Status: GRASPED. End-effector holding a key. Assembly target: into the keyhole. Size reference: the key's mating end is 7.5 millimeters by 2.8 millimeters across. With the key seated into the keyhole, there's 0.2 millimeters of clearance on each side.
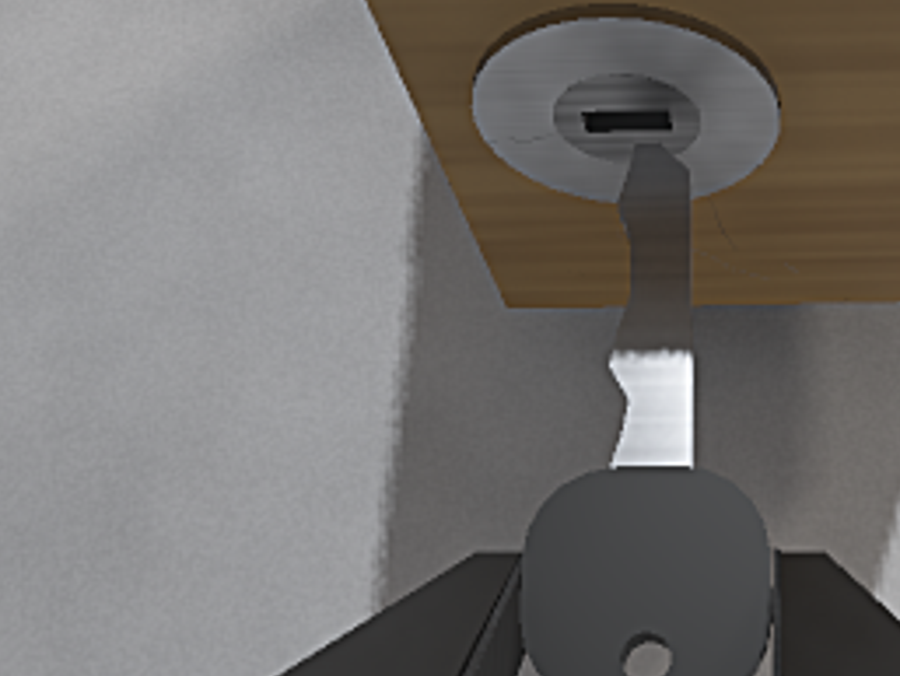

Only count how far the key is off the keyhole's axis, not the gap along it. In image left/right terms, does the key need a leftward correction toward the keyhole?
Yes
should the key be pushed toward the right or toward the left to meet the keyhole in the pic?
toward the left
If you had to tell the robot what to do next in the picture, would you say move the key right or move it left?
I'd say move it left.
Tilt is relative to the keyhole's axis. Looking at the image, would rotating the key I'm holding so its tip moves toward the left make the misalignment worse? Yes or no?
Yes
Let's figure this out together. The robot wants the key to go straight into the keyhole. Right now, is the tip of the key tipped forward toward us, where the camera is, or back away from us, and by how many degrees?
Forward toward us, 2 degrees.
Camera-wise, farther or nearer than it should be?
Farther
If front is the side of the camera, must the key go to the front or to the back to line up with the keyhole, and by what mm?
To the front, 1.5 mm.
